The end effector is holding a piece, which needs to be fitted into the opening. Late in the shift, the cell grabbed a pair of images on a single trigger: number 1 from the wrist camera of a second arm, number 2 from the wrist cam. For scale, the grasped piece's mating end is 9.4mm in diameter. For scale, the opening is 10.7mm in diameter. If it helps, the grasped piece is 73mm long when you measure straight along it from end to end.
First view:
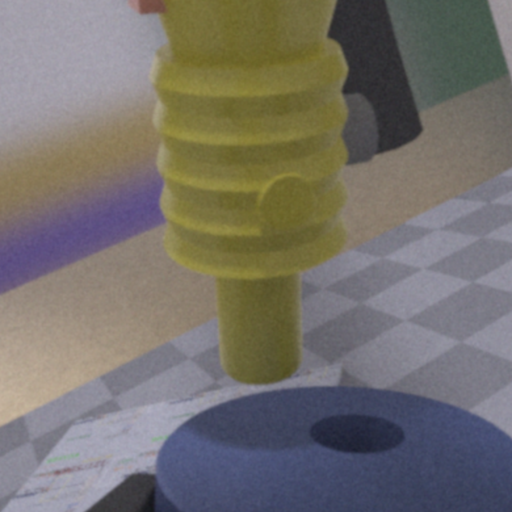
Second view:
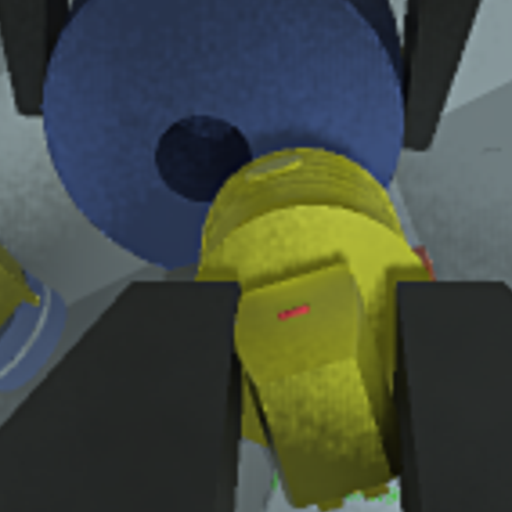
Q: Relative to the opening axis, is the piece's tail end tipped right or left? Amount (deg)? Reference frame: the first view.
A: 1 degree left

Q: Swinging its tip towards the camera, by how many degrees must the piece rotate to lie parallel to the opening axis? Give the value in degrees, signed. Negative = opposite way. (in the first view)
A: 17

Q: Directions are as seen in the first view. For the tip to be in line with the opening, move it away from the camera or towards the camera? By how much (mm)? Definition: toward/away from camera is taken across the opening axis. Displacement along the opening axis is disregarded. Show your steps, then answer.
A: The first view: tip at (261, 361), opening at (357, 432)
The second view: tip at (298, 214), opening at (203, 159)
Let g be the gap along the axis, d the offset away from the first view's camera, and s the offset to the right in the first view
s ≈ -10.8 mm
In the first view it looks 7.2 mm out along the axis: 0.92 g + 0.38 d + 0.02 s = 7.2
In the second view it looks 4.0 mm out along the axis: 0.46 g + 0.88 d + 0.07 s = 4.0
Solving: g = 7.4 mm, d = 1.5 mm
=> 1.5 mm towards

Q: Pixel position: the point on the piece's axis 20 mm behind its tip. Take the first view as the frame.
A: (254, 198)

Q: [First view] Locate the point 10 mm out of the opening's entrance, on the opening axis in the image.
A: (358, 343)

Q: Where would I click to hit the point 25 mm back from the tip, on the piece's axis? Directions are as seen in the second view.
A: (304, 269)

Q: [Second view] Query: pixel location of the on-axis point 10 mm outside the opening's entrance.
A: (196, 203)

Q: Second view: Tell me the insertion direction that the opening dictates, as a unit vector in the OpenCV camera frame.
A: [0.02, -0.55, 0.84]

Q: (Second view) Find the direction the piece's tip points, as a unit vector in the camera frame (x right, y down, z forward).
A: [-0.04, -0.28, 0.96]

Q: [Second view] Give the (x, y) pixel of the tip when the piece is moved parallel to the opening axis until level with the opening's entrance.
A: (300, 181)

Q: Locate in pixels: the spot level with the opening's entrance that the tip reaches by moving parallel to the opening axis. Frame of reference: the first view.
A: (261, 426)

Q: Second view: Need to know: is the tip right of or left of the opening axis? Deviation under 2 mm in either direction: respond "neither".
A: Right
